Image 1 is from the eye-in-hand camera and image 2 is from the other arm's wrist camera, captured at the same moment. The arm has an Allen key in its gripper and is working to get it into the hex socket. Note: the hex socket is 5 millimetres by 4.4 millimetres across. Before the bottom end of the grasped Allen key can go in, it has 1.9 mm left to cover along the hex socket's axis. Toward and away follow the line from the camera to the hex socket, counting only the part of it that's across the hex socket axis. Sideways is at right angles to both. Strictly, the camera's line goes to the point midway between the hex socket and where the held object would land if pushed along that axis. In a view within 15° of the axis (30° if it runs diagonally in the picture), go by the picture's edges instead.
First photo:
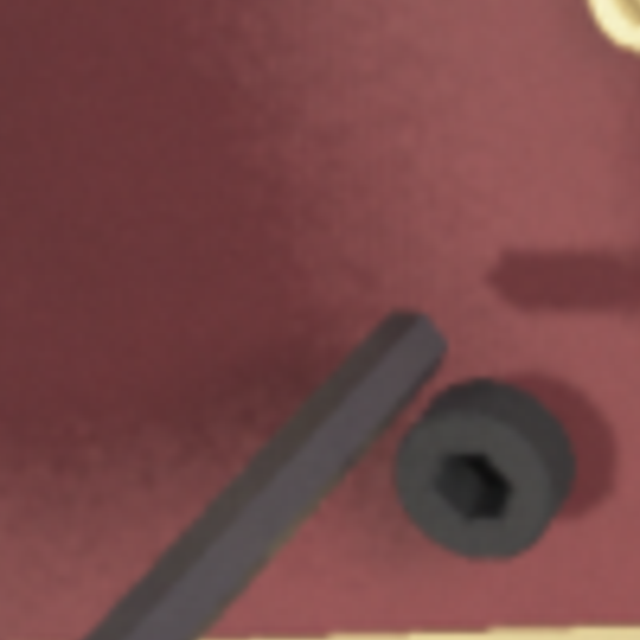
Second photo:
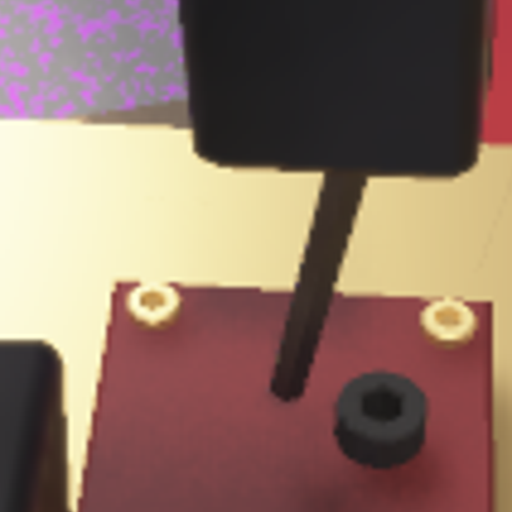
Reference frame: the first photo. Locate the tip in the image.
[418, 337]

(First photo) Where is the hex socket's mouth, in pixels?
[471, 490]

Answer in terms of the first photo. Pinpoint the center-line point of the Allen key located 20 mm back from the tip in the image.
[249, 522]

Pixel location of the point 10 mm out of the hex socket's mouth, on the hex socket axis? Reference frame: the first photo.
[418, 564]

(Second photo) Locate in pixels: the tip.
[287, 386]

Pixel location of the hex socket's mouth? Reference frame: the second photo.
[382, 404]

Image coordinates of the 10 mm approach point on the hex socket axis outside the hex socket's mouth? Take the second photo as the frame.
[390, 346]

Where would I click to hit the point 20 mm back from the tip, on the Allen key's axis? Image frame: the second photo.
[313, 291]

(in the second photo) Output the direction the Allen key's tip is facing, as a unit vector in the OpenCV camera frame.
[-0.08, 0.41, 0.91]

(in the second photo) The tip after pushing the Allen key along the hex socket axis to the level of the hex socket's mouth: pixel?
[286, 396]

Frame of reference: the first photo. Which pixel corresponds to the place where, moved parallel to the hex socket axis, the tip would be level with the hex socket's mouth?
[428, 325]

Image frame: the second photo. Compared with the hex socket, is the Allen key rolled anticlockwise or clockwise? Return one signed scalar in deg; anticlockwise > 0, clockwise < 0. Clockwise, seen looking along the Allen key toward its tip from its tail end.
-6

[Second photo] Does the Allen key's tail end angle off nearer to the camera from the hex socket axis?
yes

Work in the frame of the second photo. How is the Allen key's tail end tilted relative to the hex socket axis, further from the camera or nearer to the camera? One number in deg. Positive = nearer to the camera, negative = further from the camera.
10

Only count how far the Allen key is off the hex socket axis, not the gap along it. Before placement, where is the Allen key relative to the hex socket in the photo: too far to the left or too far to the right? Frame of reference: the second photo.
It's too far to the left.

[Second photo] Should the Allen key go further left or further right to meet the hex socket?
right

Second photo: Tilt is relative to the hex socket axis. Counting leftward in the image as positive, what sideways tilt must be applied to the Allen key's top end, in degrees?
7°

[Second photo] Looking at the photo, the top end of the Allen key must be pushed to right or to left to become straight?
left

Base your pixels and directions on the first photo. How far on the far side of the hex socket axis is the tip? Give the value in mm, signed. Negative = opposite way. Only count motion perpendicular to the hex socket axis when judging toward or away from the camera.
-7
